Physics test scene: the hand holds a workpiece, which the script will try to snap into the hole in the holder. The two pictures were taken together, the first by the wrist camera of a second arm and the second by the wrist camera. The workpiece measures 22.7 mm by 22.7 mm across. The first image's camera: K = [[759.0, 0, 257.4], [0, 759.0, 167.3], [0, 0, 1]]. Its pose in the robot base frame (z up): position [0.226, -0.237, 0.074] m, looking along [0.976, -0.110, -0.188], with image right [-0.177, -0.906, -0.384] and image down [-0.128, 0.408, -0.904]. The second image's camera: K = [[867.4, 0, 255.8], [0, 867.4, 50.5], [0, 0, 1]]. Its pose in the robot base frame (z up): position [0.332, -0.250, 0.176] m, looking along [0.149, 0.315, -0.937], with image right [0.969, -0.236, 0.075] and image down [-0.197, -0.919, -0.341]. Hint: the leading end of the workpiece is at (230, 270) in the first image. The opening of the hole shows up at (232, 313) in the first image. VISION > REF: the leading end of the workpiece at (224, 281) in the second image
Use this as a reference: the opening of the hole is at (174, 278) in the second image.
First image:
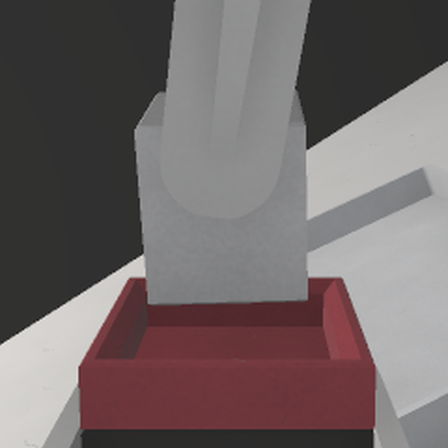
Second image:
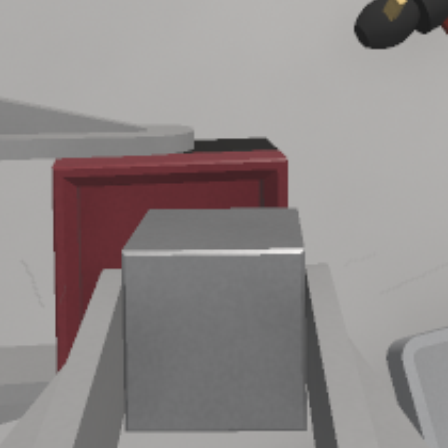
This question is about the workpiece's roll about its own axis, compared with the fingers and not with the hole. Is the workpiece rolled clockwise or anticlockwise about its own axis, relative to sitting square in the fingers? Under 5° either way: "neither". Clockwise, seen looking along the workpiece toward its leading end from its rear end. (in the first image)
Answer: neither

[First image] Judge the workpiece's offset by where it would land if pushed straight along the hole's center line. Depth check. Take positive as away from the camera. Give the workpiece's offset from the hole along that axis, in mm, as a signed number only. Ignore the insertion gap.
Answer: +8

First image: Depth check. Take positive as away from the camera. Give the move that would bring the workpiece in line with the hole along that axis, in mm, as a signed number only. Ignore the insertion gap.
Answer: -8

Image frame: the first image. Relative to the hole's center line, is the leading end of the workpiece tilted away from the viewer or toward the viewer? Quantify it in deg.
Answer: 9° away

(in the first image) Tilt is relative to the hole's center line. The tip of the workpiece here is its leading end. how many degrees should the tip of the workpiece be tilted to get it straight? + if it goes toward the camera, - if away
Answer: +9°
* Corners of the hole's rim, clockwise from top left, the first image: (146, 282), (323, 282), (343, 352), (113, 352)
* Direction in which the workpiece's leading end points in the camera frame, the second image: [0.01, -0.02, 1.00]
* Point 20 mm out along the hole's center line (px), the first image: (231, 179)
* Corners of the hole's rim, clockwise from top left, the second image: (76, 189), (265, 182), (268, 364), (80, 377)
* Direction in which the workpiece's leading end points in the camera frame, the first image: [0.03, 0.95, 0.30]

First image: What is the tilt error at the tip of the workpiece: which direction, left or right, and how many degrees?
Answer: Right, 2°
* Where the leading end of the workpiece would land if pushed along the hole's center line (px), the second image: (221, 273)
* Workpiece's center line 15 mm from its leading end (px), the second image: (219, 312)
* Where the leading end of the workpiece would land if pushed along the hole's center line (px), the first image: (230, 296)
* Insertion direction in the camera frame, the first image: [0.00, 0.99, 0.15]
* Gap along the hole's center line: 0.004 m

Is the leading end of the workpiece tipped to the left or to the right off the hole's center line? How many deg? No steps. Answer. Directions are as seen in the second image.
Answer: 8° right

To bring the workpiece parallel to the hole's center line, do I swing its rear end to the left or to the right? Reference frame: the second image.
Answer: Right
